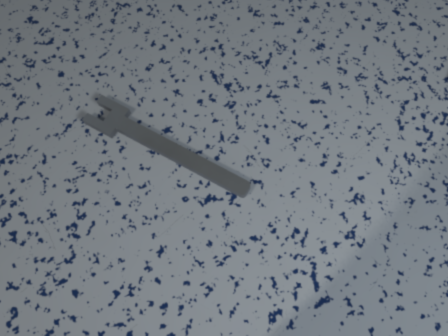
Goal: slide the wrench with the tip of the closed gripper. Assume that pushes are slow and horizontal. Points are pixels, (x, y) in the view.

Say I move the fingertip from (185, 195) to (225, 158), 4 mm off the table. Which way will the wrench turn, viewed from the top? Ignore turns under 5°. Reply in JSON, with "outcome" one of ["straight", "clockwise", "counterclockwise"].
{"outcome": "counterclockwise"}
